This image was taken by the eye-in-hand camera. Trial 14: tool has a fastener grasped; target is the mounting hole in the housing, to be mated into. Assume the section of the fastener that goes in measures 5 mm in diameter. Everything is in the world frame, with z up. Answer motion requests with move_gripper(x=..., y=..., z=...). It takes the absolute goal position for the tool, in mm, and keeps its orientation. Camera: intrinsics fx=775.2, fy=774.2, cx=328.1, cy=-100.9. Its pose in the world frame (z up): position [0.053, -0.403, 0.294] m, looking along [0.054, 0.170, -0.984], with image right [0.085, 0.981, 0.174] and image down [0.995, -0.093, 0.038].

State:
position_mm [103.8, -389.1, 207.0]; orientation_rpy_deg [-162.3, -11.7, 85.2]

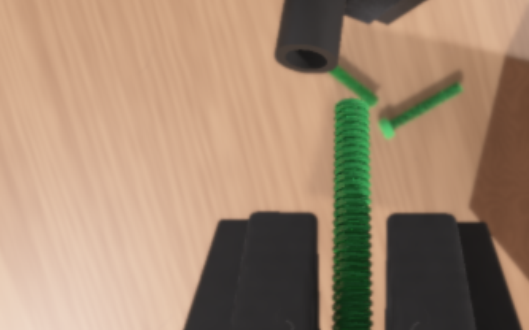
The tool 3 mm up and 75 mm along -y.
move_gripper(x=103.8, y=-464.1, z=210.0)
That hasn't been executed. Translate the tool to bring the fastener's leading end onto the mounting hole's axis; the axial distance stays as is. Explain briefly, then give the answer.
Now at [103.8, -389.1, 207.0]
Move by [1.4, -6.9, -5.0]
x: 103.8 + 1.4 = 105.2
y: -389.1 - 6.9 = -396.0
z: 207.0 - 5.0 = 202.0
Answer: move_gripper(x=105.2, y=-396.0, z=202.0)
